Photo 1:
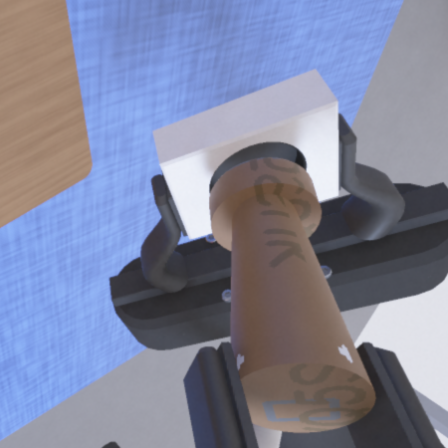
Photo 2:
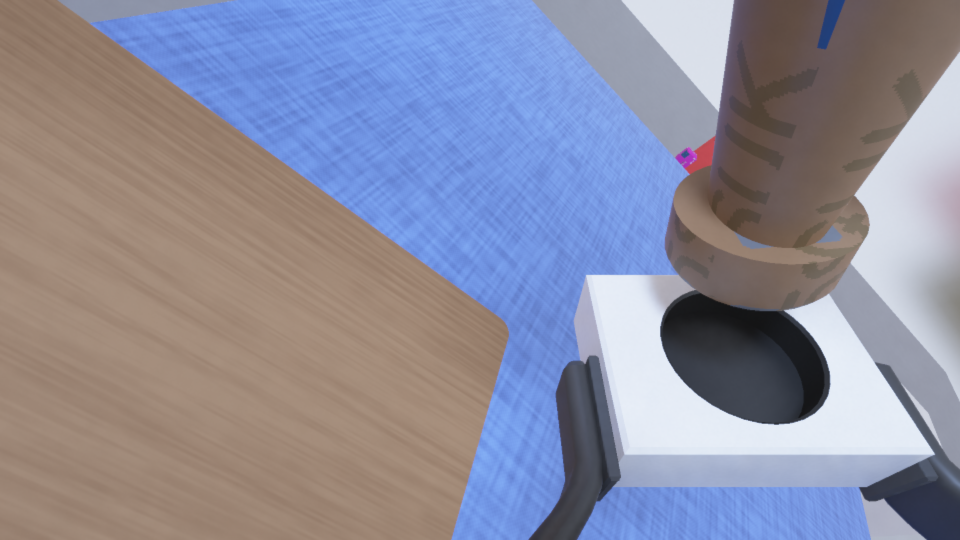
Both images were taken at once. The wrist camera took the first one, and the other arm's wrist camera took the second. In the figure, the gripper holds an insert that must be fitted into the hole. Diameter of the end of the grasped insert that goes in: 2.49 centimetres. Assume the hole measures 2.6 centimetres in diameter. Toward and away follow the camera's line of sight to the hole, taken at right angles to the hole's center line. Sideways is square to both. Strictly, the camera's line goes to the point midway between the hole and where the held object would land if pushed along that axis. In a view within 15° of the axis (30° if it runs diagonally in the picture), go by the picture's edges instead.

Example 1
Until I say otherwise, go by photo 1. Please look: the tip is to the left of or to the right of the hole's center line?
left
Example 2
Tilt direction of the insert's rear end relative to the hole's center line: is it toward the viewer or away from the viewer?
toward
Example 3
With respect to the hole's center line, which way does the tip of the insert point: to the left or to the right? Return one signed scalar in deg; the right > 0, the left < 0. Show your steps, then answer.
Tip at (258, 194)
50 mm back along its center line: (294, 375)
If it were straight, that would be at (333, 378)
The difference has a component of 35.2 px to the left
At about 5.83 px/mm, that's 35.2 / 5.83 = 6.0 mm
Its rear end leans asin(6.0 / 50) = 7° that way, so its tip points to the right
So: 7
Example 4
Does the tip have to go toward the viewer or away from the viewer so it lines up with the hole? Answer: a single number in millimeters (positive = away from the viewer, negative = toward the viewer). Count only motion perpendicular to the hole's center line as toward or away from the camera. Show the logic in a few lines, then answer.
Photo 1: tip at (258, 194), hole at (256, 180)
Photo 2: tip at (745, 255), hole at (741, 348)
Let g be the gap along the axis, d the offset away from photo 1's camera, and s the offset to the right in photo 1
s ≈ -0.9 mm
In photo 1 it looks 3.6 mm out along the axis: 0.72 g + 0.69 d = 3.6
In photo 2 it looks 12.7 mm out along the axis: 0.68 g - 0.42 d + 0.6 s = 12.7
Solving: g = 13.8 mm, d = -9.2 mm
So: 9.2
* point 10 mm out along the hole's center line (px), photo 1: (266, 204)
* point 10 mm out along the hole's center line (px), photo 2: (770, 313)
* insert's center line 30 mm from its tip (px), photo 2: (819, 64)
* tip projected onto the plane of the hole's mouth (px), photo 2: (712, 307)
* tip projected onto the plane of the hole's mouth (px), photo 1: (245, 160)
